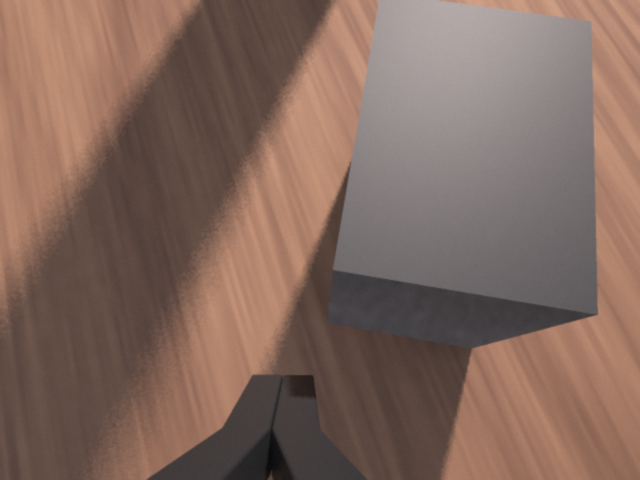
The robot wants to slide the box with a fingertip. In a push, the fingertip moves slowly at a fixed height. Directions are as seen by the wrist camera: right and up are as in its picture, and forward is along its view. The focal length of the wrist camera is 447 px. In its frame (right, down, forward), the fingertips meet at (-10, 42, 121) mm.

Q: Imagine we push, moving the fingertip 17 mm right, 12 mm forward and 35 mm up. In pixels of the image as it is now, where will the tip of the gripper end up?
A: (343, 262)

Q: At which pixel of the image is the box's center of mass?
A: (434, 200)

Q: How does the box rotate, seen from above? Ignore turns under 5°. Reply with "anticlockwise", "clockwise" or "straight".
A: clockwise

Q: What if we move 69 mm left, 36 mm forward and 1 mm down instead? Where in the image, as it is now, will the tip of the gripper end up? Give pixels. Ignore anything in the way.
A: (96, 362)

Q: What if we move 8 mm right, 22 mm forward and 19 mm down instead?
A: (313, 430)
